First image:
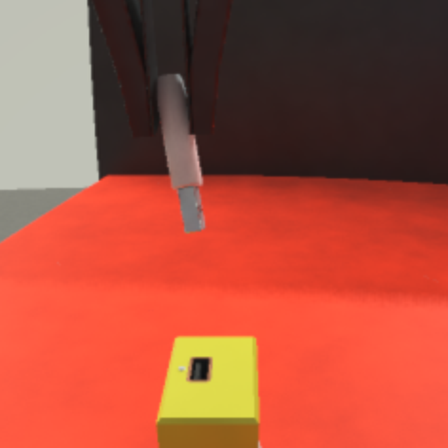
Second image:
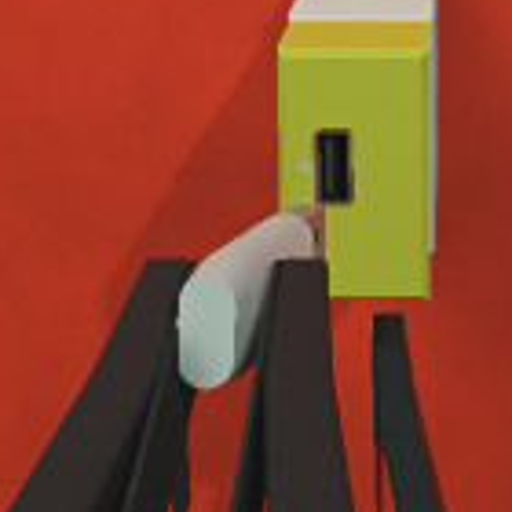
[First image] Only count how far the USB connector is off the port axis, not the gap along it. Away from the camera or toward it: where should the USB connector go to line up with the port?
Toward it
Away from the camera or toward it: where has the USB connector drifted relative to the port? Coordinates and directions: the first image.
Away from it
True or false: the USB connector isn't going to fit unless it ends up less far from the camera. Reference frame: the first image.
True
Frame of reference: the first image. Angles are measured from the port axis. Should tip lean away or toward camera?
away
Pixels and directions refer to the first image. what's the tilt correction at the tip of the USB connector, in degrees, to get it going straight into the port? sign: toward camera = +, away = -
-14°
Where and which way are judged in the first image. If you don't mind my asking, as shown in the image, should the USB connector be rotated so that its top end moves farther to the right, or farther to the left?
Its top end should move 8° farther to the right.
